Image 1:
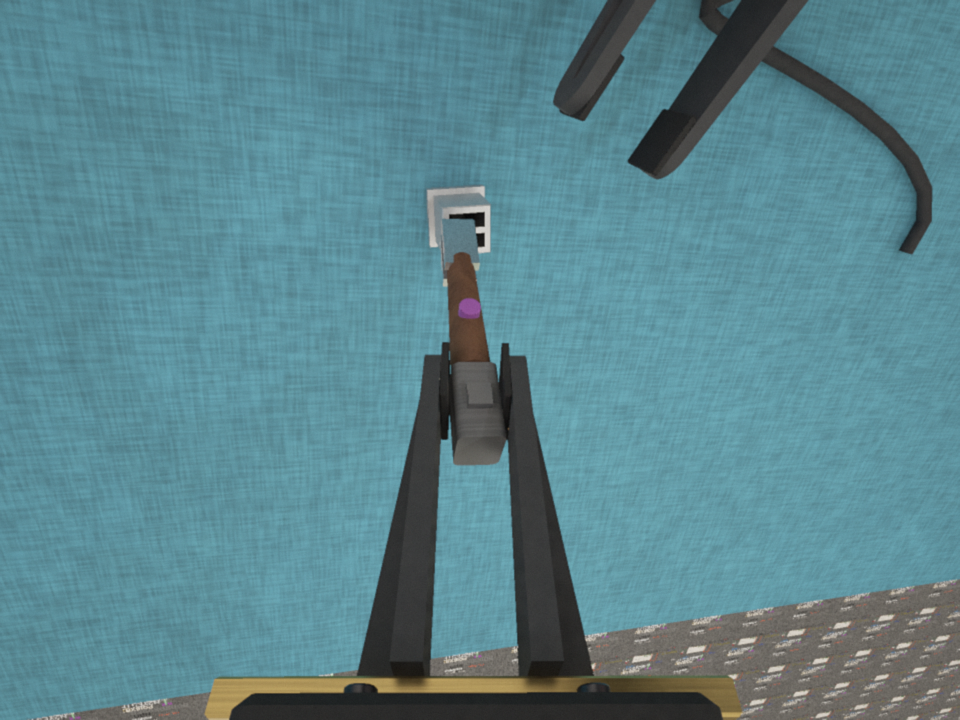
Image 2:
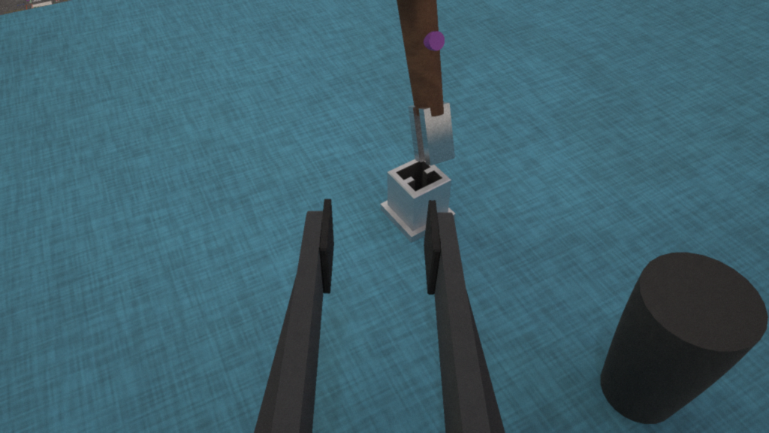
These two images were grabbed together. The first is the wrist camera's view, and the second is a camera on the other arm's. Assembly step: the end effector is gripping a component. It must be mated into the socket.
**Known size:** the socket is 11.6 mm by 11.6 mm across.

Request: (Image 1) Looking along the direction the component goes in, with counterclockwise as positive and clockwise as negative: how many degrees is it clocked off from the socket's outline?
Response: -4°

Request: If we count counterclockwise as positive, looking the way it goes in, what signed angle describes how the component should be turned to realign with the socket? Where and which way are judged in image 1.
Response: 4°

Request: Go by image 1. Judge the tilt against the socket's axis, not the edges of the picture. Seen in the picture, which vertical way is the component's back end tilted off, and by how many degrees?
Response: Down, 25°

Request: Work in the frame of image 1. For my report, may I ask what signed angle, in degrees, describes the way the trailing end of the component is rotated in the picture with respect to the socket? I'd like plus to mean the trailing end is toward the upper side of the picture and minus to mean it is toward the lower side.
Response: -25°

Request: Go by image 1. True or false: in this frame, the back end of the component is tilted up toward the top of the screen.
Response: False

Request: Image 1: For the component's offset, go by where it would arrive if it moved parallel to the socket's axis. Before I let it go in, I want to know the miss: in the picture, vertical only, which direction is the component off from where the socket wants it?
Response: Up

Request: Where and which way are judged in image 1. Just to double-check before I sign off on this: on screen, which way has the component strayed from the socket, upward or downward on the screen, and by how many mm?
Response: Upward, 2.2 mm

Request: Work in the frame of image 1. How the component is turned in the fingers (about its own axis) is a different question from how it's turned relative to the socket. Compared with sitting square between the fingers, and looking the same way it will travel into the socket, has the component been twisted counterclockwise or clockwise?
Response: clockwise

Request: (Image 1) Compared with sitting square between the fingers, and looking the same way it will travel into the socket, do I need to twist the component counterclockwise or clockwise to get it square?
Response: counterclockwise

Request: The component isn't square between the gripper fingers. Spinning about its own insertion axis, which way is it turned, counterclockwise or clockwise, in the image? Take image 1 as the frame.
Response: clockwise

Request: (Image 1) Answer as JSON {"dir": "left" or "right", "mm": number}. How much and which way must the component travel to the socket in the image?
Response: {"dir": "right", "mm": 5.0}

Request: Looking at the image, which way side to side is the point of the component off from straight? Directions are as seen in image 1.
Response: Right

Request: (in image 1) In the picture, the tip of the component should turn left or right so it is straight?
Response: left

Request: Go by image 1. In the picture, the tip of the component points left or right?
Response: right
